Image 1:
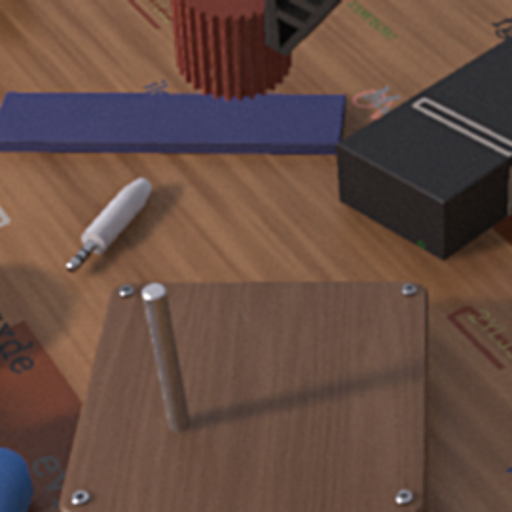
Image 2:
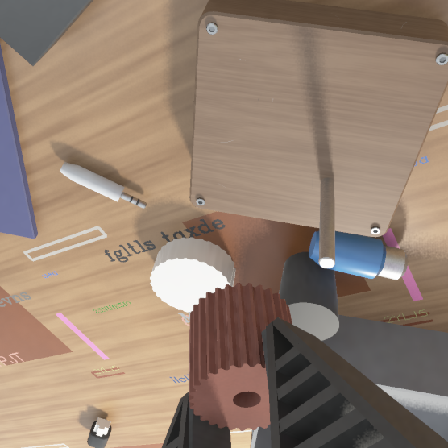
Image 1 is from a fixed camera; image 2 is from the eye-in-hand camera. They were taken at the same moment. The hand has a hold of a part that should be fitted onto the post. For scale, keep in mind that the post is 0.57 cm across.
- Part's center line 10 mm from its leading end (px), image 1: [232, 25]
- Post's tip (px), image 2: [327, 263]
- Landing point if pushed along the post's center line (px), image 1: [253, 219]
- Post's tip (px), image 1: [154, 290]
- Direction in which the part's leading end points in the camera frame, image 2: [-0.02, -0.60, 0.80]

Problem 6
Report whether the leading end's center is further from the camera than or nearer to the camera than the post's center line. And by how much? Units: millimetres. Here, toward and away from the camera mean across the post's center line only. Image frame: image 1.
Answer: 22.1 mm further
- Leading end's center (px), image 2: [240, 318]
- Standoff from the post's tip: 45.4 mm

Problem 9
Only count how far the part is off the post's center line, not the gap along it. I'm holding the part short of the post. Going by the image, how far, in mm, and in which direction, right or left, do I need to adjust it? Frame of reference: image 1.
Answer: 26.4 mm, left
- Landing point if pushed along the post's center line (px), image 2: [258, 205]
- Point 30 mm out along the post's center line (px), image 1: [134, 187]
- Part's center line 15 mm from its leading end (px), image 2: [244, 367]
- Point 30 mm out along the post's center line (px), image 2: [326, 335]
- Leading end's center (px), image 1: [234, 59]

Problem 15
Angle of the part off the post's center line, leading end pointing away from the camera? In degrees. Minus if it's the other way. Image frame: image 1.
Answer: 12
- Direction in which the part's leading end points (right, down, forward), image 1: [-0.07, 0.53, 0.85]
